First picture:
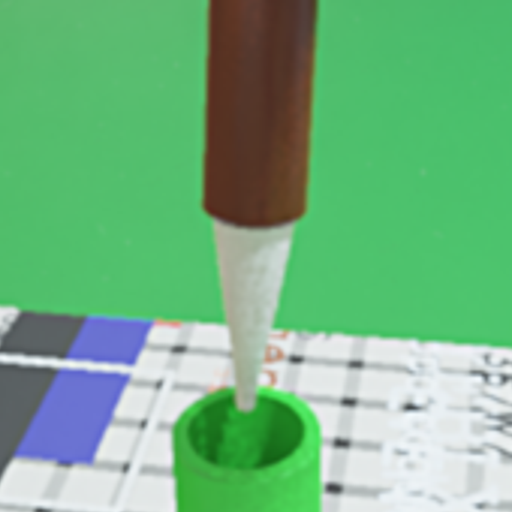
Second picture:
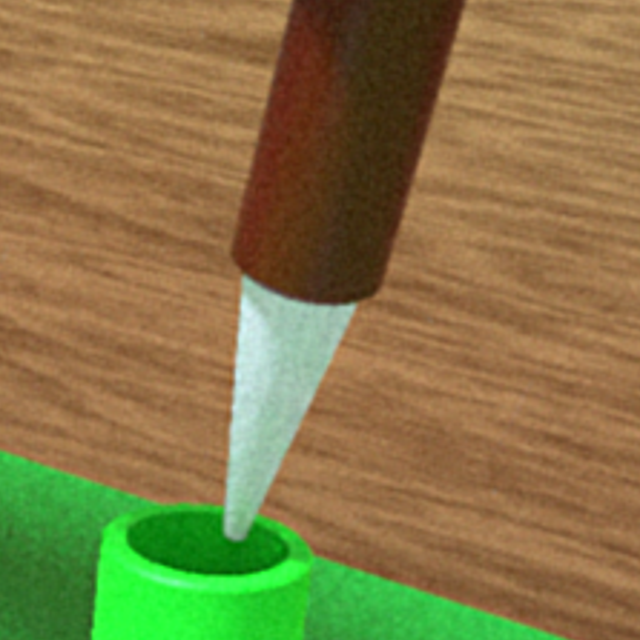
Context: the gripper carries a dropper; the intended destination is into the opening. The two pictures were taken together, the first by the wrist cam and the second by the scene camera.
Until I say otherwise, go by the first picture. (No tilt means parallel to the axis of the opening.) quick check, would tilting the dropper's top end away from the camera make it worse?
yes

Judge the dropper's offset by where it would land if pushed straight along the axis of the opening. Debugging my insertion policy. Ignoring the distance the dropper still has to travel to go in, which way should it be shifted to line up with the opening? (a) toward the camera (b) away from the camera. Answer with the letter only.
a

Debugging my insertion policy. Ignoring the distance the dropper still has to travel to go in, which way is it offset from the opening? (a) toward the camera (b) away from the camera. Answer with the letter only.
b

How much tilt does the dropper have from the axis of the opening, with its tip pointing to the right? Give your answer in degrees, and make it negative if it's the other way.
-4

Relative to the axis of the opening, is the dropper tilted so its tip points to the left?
Yes
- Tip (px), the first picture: [245, 406]
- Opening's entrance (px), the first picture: [246, 430]
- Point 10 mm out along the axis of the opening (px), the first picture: [244, 373]
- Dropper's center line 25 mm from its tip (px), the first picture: [252, 244]
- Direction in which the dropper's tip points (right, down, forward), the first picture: [-0.05, 0.96, 0.26]
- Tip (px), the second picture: [234, 533]
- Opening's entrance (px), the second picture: [207, 542]
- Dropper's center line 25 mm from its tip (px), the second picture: [292, 317]
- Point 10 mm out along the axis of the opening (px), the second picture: [217, 453]
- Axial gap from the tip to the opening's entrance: 0.19 cm
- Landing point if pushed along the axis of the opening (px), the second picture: [232, 550]
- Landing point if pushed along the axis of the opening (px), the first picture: [246, 417]
